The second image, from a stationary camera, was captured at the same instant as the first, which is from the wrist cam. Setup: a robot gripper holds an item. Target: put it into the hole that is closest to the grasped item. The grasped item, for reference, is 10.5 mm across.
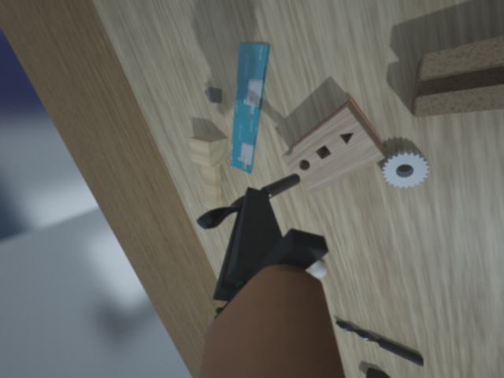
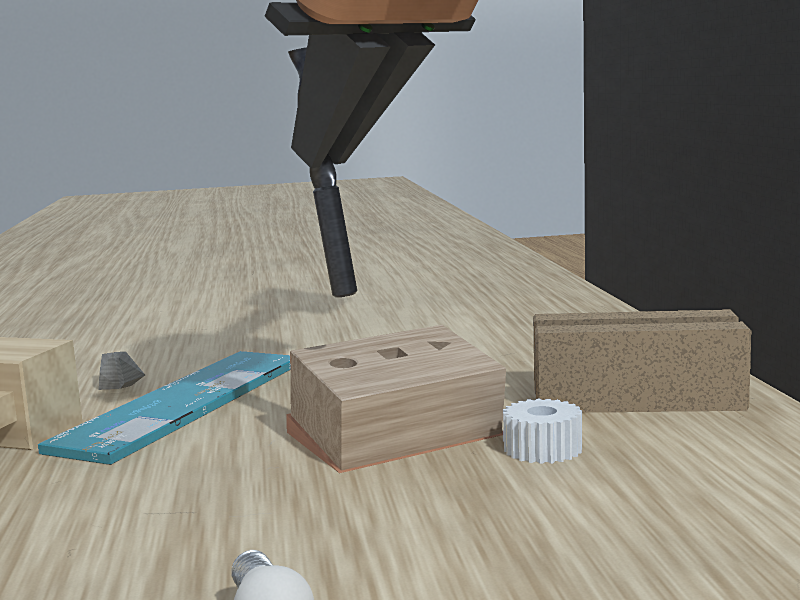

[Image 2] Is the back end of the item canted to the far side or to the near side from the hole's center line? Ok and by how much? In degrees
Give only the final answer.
far side, 13°

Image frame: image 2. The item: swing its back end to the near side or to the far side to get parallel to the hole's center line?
near side

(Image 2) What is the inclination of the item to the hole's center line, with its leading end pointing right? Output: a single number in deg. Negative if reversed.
+11

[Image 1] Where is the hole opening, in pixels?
(304,165)

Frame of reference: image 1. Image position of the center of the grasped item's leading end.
(295,178)

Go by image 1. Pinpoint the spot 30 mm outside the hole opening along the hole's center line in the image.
(295,178)

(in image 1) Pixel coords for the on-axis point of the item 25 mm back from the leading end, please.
(279,186)

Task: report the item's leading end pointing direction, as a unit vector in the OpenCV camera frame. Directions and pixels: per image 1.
[0.68, -0.29, 0.67]

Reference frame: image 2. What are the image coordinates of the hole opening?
(343,362)

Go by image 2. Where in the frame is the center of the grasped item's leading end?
(345,295)

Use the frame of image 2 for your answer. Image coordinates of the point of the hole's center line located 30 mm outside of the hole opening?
(343,294)

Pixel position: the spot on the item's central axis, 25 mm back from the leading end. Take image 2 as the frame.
(334,235)

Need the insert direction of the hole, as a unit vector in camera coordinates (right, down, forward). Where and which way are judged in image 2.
[-0.03, 0.94, 0.34]

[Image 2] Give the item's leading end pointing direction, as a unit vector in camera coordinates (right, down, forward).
[0.17, 0.98, 0.14]

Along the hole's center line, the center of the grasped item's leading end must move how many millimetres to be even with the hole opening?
30 mm

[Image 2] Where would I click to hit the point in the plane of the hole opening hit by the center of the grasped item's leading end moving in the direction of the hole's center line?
(344,362)

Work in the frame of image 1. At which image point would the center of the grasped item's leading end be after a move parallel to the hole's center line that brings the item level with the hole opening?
(304,165)
